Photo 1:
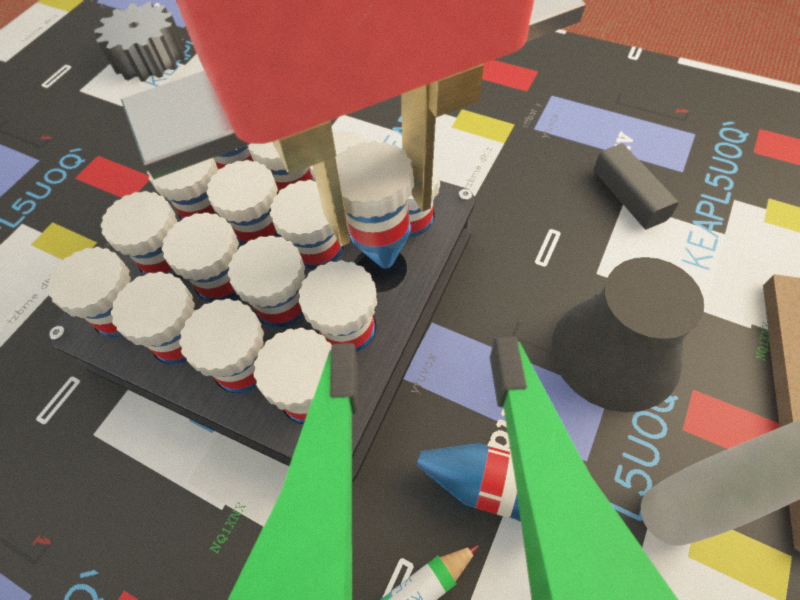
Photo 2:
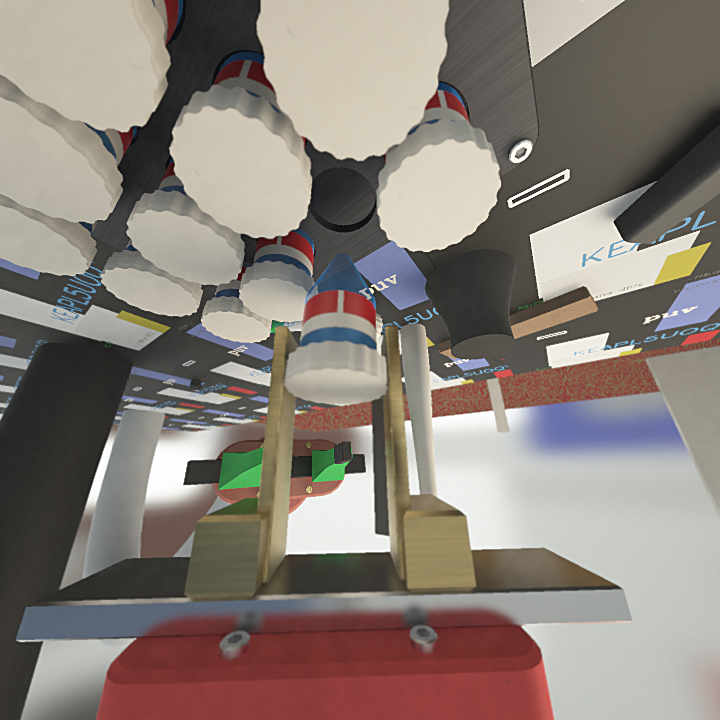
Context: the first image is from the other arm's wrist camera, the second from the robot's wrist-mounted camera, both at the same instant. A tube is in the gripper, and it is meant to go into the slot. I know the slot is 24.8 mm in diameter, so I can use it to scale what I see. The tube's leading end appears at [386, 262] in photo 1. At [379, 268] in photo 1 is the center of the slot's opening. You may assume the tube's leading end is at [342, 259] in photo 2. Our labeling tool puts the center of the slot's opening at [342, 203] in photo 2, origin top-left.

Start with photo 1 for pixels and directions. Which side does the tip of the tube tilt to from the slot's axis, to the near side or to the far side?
near side
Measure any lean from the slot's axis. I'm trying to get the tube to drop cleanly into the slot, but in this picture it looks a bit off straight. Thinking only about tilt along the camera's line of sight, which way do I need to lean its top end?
Toward the camera
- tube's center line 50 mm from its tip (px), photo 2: [337, 386]
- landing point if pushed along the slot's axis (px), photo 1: [388, 284]
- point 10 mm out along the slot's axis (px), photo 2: [341, 223]
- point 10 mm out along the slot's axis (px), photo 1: [377, 255]
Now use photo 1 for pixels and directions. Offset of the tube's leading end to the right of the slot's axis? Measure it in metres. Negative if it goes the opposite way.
0.0031
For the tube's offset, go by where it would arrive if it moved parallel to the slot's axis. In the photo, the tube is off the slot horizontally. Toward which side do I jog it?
The left side
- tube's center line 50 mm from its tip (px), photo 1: [369, 172]
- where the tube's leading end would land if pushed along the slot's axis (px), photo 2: [343, 226]
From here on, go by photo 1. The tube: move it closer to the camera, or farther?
Farther
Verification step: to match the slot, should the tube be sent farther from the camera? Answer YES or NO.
YES
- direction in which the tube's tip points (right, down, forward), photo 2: [0.00, -0.90, 0.45]
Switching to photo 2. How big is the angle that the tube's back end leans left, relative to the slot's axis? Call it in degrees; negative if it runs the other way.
1
